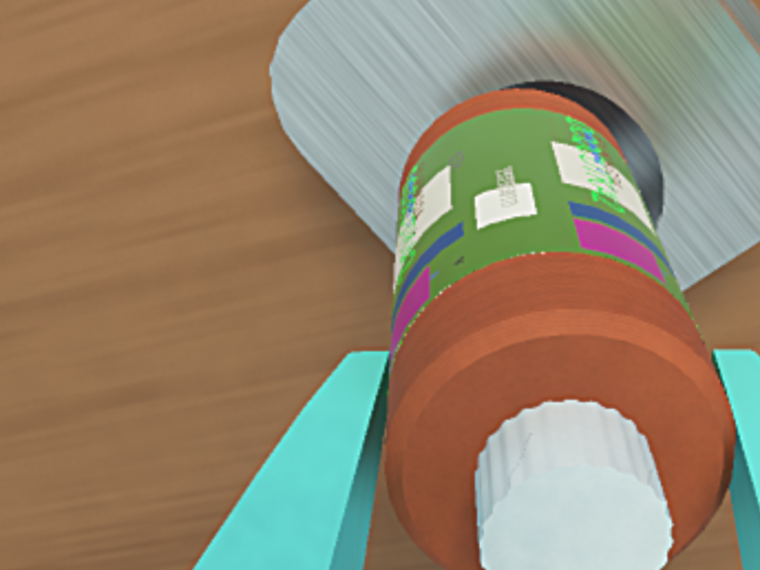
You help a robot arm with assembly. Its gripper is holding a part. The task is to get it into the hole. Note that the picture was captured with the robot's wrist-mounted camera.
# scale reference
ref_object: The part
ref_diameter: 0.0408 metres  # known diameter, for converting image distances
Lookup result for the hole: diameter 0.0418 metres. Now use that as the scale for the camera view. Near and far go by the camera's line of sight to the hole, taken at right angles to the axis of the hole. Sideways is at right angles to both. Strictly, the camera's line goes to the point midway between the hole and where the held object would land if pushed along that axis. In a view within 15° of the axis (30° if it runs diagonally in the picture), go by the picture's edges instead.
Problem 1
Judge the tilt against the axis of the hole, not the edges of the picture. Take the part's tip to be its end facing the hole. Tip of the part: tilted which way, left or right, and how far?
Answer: 13° to the left

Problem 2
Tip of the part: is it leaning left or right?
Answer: Left.

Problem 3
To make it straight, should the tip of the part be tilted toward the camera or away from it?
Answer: The tip should be tilted 6° toward the camera.

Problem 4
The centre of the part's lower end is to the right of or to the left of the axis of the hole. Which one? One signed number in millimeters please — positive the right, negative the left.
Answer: -5

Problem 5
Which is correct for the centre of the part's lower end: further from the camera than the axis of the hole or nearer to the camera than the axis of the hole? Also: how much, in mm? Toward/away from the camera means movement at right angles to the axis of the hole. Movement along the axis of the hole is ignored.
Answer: 0 mm
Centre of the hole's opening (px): x=549, y=191
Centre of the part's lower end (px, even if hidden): x=515, y=197
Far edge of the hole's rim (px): x=511, y=283
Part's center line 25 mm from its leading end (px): x=526, y=259
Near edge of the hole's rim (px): x=591, y=90
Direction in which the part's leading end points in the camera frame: [-0.08, -0.48, 0.88]
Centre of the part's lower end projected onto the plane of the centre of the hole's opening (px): x=523, y=178
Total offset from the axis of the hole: 5 mm
